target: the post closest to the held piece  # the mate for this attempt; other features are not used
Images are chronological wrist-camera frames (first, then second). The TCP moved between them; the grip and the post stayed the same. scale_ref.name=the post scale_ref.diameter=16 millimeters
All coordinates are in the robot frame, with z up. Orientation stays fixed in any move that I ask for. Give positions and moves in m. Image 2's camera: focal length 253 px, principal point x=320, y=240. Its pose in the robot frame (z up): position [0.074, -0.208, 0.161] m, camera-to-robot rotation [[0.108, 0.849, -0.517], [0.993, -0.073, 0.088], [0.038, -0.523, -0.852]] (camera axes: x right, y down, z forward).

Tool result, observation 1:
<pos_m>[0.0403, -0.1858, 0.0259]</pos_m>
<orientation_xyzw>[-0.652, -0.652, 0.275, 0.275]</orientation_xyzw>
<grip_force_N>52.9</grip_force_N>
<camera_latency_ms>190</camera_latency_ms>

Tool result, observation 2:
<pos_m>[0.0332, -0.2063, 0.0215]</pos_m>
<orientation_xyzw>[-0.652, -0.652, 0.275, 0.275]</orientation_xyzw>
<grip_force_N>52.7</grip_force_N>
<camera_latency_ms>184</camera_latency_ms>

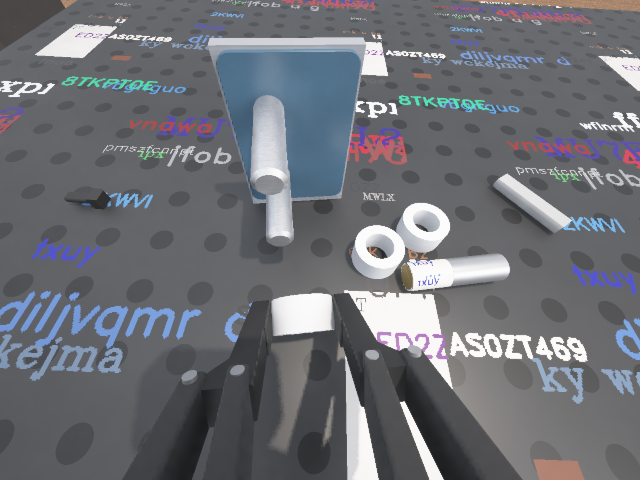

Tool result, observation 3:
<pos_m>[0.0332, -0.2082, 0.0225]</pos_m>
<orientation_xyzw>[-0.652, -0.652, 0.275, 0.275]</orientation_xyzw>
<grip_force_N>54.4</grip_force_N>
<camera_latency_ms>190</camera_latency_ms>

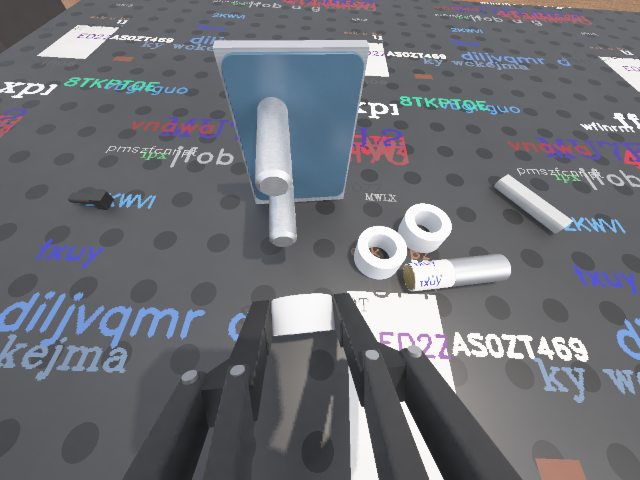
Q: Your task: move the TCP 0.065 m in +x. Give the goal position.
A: [0.0982, -0.2082, 0.0225]

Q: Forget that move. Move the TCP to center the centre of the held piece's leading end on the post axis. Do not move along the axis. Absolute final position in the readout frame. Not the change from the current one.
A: [0.0332, -0.2164, 0.0309]

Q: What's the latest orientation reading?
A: [-0.652, -0.652, 0.275, 0.275]

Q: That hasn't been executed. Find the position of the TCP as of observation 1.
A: [0.0403, -0.1858, 0.0259]
